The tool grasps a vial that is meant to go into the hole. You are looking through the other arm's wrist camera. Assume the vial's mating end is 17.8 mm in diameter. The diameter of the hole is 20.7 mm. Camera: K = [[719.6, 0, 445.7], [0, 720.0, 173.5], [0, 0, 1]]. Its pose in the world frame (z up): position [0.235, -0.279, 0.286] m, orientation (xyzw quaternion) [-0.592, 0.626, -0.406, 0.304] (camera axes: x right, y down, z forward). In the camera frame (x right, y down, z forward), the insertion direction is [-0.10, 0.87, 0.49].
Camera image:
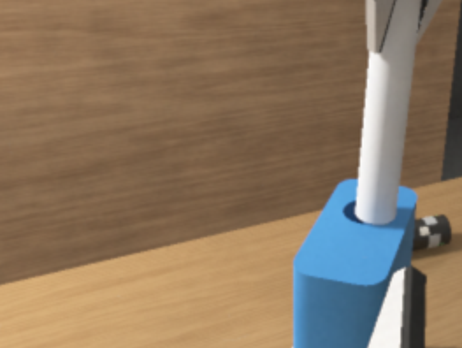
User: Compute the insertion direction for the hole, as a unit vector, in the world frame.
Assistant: [0.00, 0.00, -1.00]

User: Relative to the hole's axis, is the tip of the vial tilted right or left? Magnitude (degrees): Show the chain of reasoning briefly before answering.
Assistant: Tip at (375, 215)
50 mm back along its center line: (386, 111)
If it were straight, that would be at (381, 113)
The difference has a component of 4.4 px right
At about 2.44 px/mm, that's 4.4 / 2.44 = 1.8 mm
Its top leans asin(1.8 / 50) = 2° that way, so its tip points left
=> left, 2°

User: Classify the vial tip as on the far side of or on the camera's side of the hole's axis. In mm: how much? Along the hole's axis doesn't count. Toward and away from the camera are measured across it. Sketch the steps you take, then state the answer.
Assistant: Tip at (375, 215), hole at (366, 211)
Gap along the axis ≈ 0.6 mm
Pushed straight in, it lands at (375, 216)
Its miss has a component of 4.7 px towards the camera
Scale that way ≈ 1.21 px/mm
Offset = 4.7 / 1.21 = 3.9 mm
=> camera's side, 3.9 mm

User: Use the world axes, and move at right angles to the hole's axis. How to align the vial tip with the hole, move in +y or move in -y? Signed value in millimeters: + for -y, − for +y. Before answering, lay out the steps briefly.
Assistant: Move right ≈ -4.3 mm, along [-0.05, -1.00, 0.00]
Move away from the camera ≈ 3.9 mm, along [1.00, -0.05, 0.00]
y: -4.3 × -1.0 + 3.9 × -0.05 = 4.1 mm
=> -4.1

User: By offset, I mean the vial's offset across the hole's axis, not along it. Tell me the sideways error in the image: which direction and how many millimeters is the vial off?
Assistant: Right, 4.3 mm

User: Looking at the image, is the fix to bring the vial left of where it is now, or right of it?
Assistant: The fix is to bring it left.

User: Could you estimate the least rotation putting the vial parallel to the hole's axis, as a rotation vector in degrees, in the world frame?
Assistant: [-2, -2, 0]

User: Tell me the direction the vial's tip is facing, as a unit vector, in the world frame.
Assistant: [-0.04, 0.04, -1.00]

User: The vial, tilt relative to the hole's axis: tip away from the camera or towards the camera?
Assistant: towards

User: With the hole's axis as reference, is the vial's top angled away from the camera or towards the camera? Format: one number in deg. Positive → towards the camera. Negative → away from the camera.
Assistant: -2
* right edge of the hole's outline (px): (389, 212)
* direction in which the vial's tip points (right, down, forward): [-0.13, 0.88, 0.45]
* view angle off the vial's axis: 59°
